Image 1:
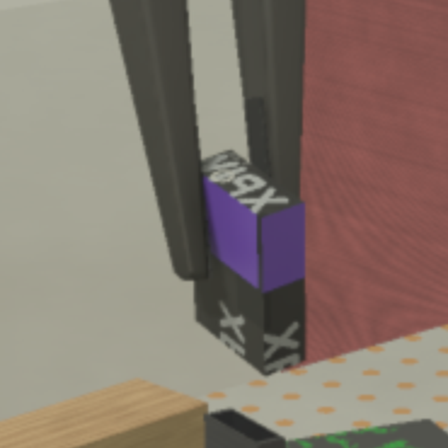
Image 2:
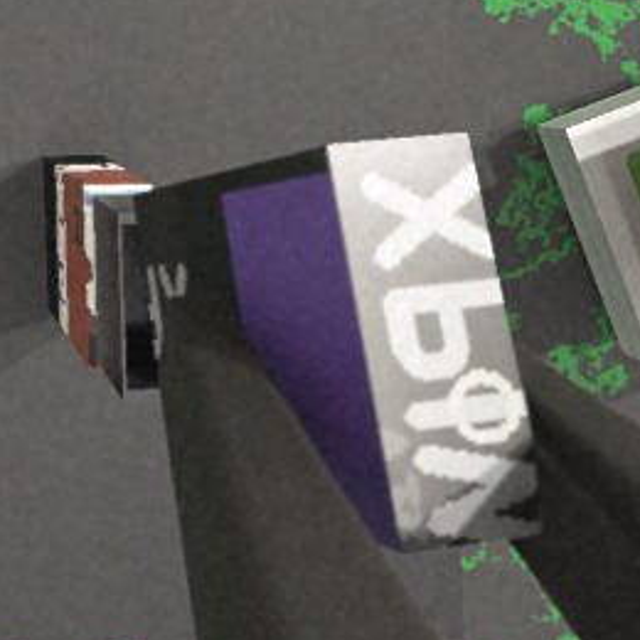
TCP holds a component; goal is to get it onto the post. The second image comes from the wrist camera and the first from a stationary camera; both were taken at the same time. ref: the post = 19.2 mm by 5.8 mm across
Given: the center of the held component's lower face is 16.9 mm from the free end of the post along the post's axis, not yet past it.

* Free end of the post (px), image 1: [244, 425]
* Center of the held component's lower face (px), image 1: [250, 341]
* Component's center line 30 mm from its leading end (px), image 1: [246, 195]
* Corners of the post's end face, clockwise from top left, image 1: [203, 413], [231, 407], [285, 437], [257, 444]
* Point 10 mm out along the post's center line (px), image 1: [242, 373]
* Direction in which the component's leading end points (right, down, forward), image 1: [-0.01, 0.80, 0.60]
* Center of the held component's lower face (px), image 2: [199, 319]
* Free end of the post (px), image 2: [149, 306]
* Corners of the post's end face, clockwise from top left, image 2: [117, 213], [175, 211], [181, 399], [123, 401]
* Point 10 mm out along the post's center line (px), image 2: [176, 333]
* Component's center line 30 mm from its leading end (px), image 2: [410, 332]
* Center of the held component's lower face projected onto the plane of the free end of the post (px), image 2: [150, 275]
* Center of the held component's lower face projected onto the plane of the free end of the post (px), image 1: [252, 430]
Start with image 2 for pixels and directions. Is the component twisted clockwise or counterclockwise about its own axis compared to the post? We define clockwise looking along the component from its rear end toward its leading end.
Counterclockwise
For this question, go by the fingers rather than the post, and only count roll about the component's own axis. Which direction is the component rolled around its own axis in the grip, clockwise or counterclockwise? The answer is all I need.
Counterclockwise
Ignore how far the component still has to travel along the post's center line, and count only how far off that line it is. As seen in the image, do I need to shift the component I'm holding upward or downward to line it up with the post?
downward
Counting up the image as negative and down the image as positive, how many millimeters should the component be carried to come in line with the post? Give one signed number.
+3.1 mm
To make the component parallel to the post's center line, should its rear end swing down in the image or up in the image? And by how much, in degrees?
Down, 13°
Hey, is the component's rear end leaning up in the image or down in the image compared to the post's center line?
Up
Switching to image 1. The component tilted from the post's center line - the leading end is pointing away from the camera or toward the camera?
Away
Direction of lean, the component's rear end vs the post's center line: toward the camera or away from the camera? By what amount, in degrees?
Toward, 15°
